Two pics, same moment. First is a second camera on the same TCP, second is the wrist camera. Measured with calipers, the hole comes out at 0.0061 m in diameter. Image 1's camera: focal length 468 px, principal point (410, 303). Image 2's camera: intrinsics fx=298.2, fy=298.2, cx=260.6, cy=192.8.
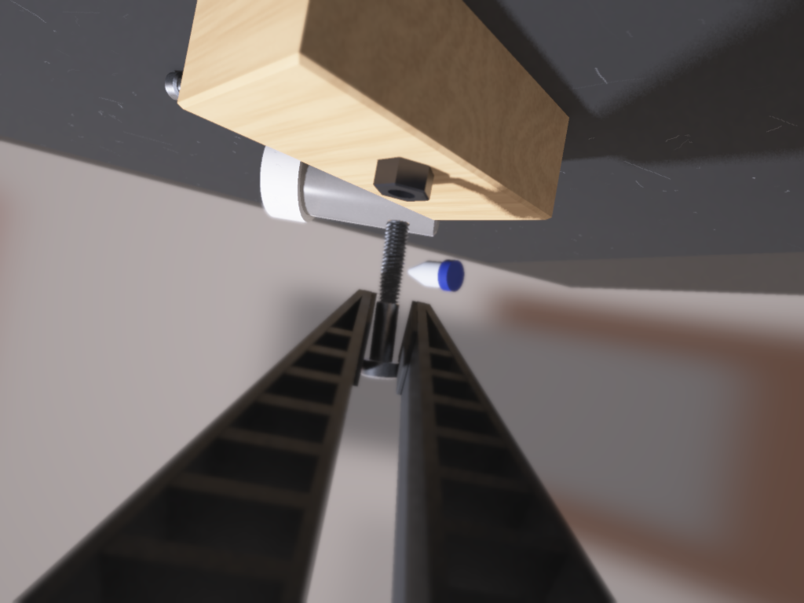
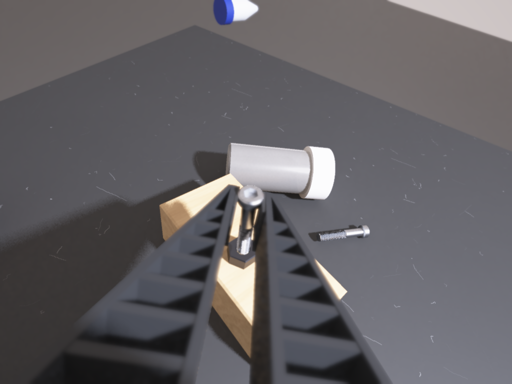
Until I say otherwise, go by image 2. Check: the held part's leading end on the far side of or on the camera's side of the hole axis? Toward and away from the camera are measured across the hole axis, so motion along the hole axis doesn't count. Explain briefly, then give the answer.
Image 2: tip at (243, 249), hole at (243, 247)
Image 1: tip at (398, 222), hole at (401, 194)
Let g be the gap along the axis, d the offset away from image 2's camera, and s the offset to the right in image 2
s ≈ 0.1 mm
In image 2 it looks -0.4 mm out along the axis: 0.54 g + 0.84 d = -0.4
In image 1 it looks 5.7 mm out along the axis: 0.97 g + 0.25 d - 0.02 s = 5.7
Solving: g = 7.2 mm, d = -5.1 mm
Final answer: Camera's side

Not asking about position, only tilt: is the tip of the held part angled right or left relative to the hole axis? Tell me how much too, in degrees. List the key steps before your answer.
Tip at (243, 249)
30 mm back along its center line: (250, 197)
If it were straight, that would be at (255, 197)
The difference has a component of 5.2 px left
At about 3.3 px/mm, that's 5.2 / 3.3 = 1.6 mm
Its tail end leans asin(1.6 / 30) = 3° that way, so its tip points right
Final answer: 3° right

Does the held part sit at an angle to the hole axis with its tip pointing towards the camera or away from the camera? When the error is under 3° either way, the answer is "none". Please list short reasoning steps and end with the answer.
Tip at (243, 249)
30 mm back along its center line: (250, 197)
If it were straight, that would be at (255, 197)
The difference has a component of 1.8 px towards the camera
At about 2.44 px/mm, that's 1.8 / 2.44 = 0.7 mm
Its tail end leans asin(0.7 / 30) = 1° that way, so its tip points away from the camera
Final answer: none
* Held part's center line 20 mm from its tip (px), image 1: (386, 318)
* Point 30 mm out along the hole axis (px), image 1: (376, 330)
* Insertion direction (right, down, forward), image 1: [0.18, -0.98, 0.03]
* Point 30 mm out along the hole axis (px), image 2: (254, 200)
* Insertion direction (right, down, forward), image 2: [-0.18, 0.66, 0.73]
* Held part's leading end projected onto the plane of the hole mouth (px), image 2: (240, 258)
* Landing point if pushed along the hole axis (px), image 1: (404, 188)
